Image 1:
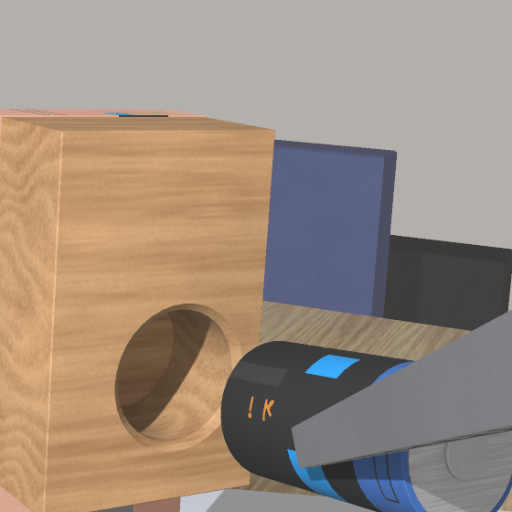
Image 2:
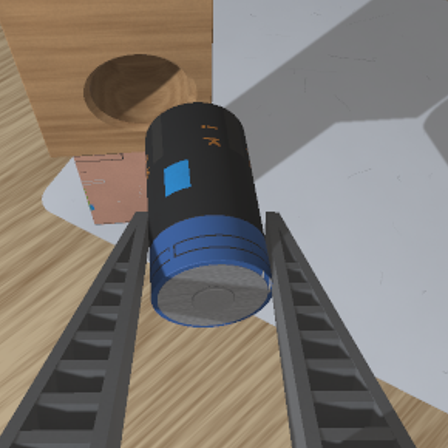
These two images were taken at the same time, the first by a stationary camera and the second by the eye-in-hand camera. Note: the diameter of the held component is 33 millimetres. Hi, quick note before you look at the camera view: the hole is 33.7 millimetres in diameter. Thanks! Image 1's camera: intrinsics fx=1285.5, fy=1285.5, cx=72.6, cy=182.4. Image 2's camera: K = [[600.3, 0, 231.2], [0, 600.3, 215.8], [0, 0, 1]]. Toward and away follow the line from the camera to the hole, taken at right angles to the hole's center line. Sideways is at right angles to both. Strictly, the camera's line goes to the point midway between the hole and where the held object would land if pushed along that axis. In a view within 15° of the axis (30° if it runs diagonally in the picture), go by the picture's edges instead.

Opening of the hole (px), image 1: (180, 377)
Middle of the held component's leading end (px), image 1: (275, 408)
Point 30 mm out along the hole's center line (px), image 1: (253, 414)
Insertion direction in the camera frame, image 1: [-0.48, -0.15, 0.87]
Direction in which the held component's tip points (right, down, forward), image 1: [-0.49, 0.01, 0.87]
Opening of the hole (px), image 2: (141, 95)
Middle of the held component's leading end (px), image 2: (195, 140)
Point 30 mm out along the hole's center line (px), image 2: (143, 168)
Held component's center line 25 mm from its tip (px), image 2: (201, 196)
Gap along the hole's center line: 17 mm
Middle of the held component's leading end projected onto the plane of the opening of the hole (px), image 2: (191, 102)
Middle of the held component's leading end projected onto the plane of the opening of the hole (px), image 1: (235, 389)
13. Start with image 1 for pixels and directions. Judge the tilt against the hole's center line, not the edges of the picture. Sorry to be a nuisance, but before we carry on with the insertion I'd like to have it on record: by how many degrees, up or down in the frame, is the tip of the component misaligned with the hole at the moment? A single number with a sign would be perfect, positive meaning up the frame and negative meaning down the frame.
-8°
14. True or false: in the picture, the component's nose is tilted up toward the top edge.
False
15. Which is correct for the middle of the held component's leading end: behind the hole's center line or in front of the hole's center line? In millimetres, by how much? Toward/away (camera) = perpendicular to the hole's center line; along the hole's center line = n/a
Behind, 17 mm
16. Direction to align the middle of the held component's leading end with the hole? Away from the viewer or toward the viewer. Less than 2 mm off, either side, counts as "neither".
Toward
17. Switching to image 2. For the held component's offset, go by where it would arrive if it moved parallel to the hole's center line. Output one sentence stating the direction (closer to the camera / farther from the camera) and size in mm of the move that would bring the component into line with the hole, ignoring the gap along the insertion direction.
Move it 4 mm closer to the camera.
